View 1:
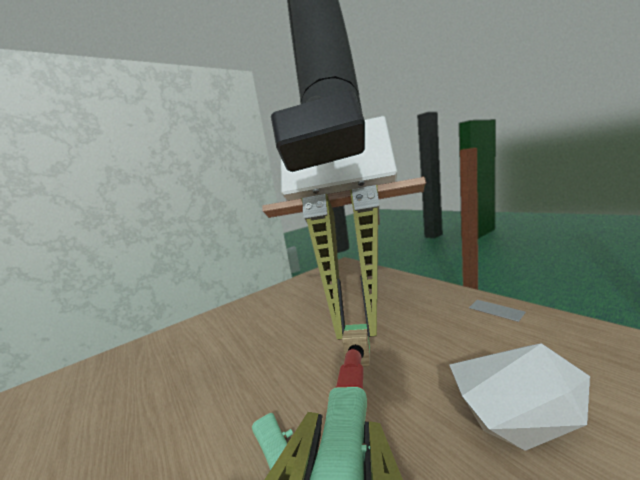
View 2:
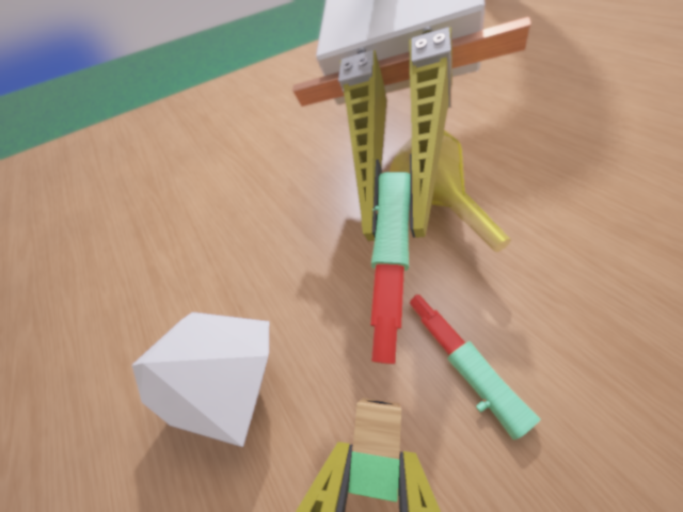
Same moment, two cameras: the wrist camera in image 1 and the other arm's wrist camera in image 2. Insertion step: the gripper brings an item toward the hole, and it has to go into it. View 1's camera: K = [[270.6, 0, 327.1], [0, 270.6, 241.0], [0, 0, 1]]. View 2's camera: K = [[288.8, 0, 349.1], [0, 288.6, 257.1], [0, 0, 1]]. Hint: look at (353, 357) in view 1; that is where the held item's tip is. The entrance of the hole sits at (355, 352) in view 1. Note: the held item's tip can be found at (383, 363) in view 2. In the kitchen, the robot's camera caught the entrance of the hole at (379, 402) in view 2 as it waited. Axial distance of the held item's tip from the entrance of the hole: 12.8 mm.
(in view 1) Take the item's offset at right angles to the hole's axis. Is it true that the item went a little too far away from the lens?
No

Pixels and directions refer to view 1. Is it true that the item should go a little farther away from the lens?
Yes

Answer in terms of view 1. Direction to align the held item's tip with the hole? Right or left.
Right

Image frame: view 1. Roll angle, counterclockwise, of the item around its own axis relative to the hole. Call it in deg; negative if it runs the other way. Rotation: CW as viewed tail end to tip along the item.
0

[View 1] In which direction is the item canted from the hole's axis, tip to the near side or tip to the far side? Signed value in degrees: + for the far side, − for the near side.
-1

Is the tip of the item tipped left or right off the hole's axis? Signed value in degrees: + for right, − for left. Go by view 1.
-1

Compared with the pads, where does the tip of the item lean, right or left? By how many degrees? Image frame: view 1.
2 deg right

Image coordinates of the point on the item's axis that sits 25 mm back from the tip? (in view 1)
(349, 383)

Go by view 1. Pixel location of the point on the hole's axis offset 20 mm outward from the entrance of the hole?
(353, 369)

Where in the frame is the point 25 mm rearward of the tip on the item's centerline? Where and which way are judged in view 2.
(388, 293)

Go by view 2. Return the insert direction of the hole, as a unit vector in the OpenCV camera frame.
[-0.11, 0.93, -0.35]

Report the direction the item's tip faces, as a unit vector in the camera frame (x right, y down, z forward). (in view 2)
[-0.11, 0.92, -0.37]

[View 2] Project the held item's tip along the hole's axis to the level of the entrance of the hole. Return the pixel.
(380, 403)

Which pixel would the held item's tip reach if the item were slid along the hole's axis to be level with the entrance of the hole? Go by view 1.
(354, 347)
